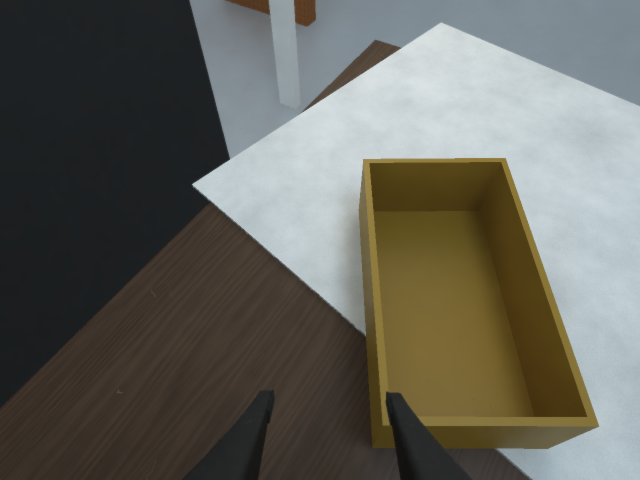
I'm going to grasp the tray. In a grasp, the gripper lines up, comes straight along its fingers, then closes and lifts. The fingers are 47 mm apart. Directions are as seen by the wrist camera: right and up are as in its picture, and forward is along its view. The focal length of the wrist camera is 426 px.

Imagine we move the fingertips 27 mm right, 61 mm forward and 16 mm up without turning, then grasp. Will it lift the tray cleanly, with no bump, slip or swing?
Yes.
